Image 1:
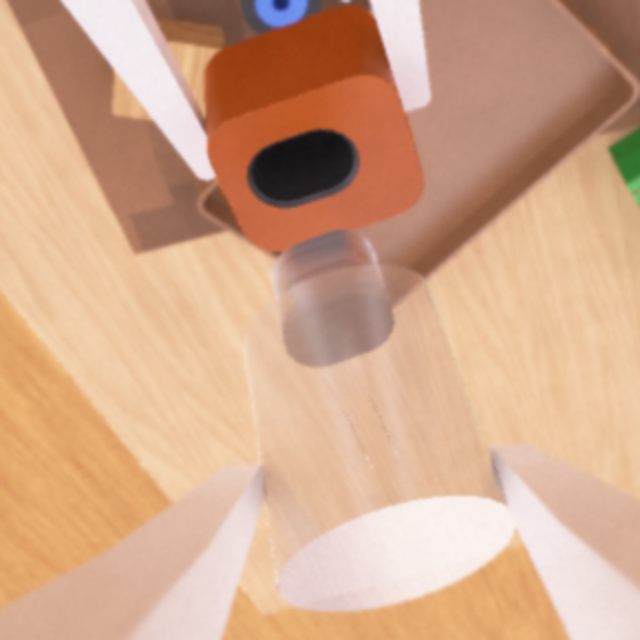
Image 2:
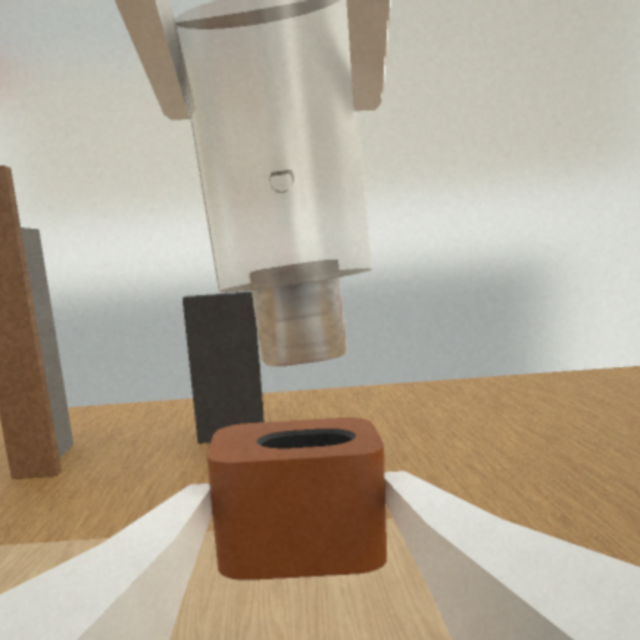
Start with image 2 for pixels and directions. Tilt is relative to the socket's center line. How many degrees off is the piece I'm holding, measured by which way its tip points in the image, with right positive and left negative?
4°
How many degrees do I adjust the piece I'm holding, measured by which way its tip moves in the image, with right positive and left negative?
-4°
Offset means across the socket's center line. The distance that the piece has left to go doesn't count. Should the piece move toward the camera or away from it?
toward
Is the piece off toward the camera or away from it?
away
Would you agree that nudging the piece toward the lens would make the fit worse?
No
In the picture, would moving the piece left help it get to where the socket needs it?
Yes
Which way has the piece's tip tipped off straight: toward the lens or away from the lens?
Away from the lens, by 3°.
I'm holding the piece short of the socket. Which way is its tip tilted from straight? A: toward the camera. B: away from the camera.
B
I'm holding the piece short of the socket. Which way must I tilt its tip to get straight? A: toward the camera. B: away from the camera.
A
